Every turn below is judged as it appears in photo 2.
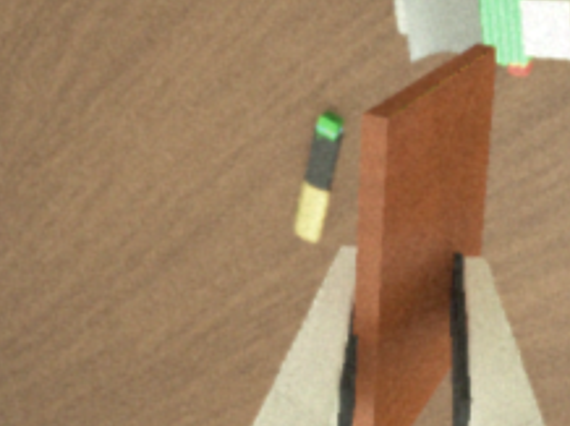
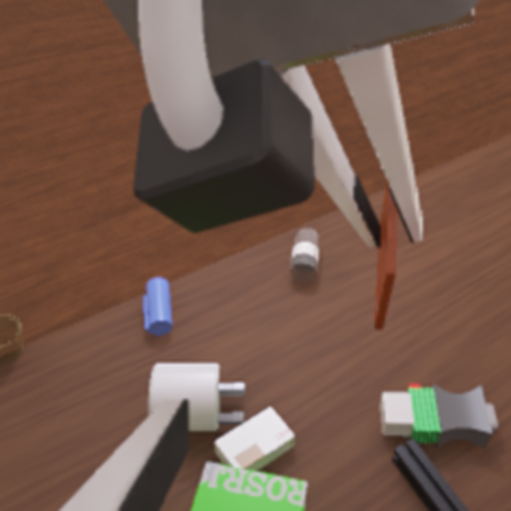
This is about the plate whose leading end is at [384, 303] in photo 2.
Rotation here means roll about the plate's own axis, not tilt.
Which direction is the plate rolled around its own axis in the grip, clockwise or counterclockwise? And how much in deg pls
Clockwise, 23°
